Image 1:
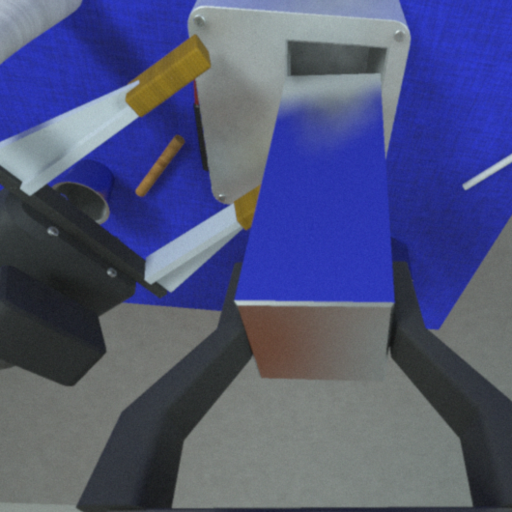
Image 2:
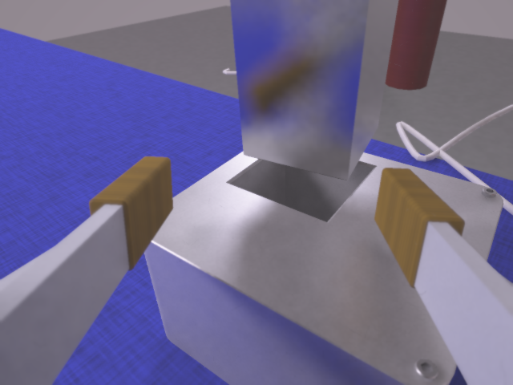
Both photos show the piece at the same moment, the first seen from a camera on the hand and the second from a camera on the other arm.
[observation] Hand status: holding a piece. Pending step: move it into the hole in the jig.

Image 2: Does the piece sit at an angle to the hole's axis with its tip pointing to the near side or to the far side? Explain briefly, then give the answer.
Tip at [313, 142]
30 mm back along its center line: [316, 65]
If it were straight, that would be at [318, 63]
The difference has a component of 1.5 px to the near side
At about 0.85 px/mm, that's 1.5 / 0.85 = 1.8 mm
Its back end leans asin(1.8 / 30) = 3° that way, so its tip points to the far side
Final answer: far side
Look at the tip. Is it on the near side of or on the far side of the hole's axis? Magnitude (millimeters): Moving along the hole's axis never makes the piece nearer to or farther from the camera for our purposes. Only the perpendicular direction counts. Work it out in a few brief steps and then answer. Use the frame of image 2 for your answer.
Image 2: tip at [313, 142], hole at [303, 174]
Image 1: tip at [334, 117], hole at [333, 94]
Let g be the gap along the axis, d the offset away from image 2's camera, and s the offset to the right in image 2
s ≈ 3.1 mm
In image 2 it looks 12.5 mm out along the axis: 0.85 g + 0.53 d - 0.01 s = 12.5
In image 1 it looks 0.1 mm across the axis (right is positive): 0.94 d + 0.33 s = 0.1
Solving: g = 15.4 mm, d = -1.0 mm
Final answer: near side, 1.0 mm
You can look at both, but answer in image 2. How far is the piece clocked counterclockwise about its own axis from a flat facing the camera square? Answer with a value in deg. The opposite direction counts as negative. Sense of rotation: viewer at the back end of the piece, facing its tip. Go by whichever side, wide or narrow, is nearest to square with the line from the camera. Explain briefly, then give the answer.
Across its tip, its midline runs from [269, 132] to [361, 152]
Square to the camera, that would run from [264, 141] to [363, 143]
So it's rolled about 20° clockwise
Final answer: -20
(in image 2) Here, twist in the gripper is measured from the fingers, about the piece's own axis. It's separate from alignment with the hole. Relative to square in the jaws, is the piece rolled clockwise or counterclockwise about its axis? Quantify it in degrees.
counterclockwise, 3°
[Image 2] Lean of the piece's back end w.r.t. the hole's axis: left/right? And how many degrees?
left, 1°
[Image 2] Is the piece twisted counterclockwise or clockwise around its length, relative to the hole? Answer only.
counterclockwise
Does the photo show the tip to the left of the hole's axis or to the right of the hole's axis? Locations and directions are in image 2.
right
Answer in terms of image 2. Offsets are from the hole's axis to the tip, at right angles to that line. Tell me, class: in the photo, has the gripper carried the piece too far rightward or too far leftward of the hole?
It has carried it too far rightward.
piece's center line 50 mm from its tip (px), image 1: [329, 185]
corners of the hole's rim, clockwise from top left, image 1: [287, 41], [387, 49], [371, 138], [286, 133]
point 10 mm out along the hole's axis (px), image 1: [333, 105]
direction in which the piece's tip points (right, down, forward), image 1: [0.06, -0.77, 0.64]
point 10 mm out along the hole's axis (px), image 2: [304, 152]
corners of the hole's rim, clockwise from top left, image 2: [229, 182], [286, 140], [374, 166], [327, 220]
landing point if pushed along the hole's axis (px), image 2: [310, 175]
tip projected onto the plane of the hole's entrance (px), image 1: [333, 101]
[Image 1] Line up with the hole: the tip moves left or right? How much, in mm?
left, 0.1 mm
